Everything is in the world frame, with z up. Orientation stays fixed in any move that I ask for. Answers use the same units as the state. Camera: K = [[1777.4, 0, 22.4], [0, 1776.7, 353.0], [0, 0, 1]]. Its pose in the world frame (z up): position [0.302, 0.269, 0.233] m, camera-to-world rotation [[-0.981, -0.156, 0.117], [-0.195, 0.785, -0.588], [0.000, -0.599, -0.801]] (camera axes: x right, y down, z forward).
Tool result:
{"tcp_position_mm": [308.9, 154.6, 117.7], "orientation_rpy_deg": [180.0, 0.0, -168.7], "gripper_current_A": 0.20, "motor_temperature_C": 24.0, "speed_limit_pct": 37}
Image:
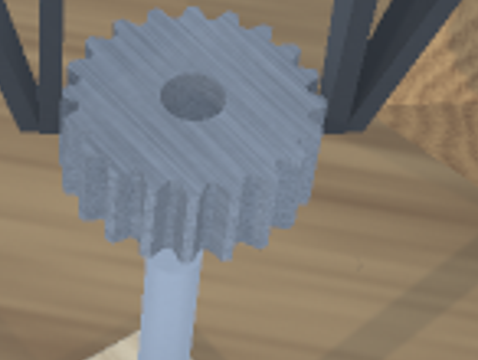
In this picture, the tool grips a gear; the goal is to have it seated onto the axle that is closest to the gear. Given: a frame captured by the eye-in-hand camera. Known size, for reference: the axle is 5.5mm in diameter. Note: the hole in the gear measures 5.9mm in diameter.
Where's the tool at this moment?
[308.9, 154.6, 117.7]
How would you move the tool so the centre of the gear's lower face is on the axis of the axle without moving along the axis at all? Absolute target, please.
[309.1, 154.7, 117.7]
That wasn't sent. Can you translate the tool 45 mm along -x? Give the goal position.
[263.9, 154.6, 117.7]
